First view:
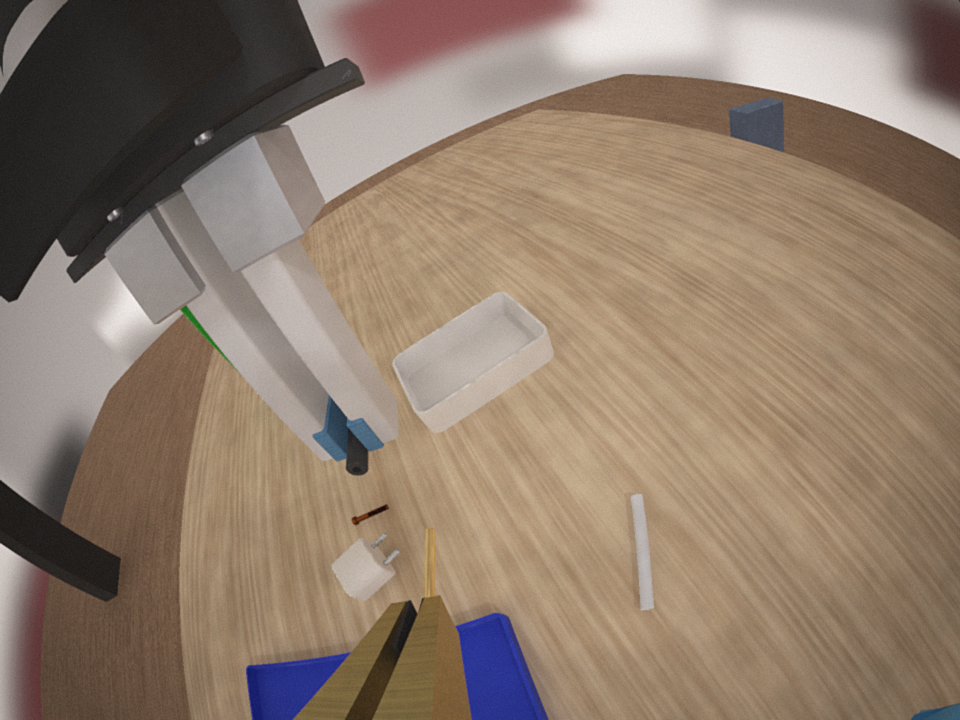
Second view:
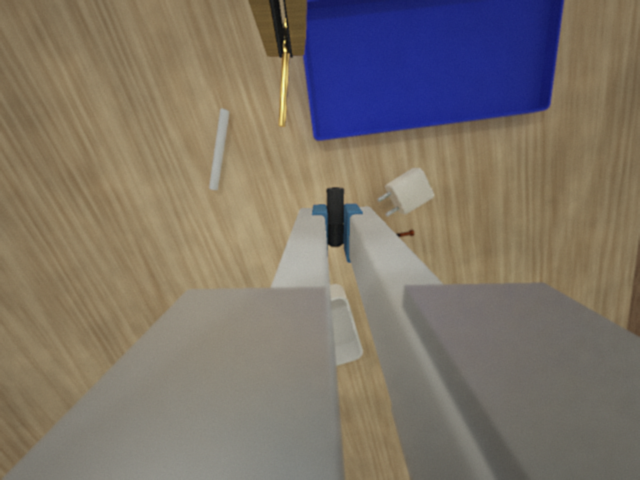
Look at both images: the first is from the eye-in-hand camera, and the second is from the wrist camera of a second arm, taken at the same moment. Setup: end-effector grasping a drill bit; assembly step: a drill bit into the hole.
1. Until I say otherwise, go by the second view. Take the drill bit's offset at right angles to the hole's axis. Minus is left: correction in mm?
23.0 mm
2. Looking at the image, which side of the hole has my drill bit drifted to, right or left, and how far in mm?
Left, 23.0 mm
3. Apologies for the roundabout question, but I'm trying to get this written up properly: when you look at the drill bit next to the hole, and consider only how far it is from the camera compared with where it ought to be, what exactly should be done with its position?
Move it closer to the camera
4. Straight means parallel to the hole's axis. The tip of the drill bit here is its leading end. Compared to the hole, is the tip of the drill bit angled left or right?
Left.
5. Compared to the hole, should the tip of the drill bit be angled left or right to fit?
Right.
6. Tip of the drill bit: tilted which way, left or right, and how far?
8° to the left
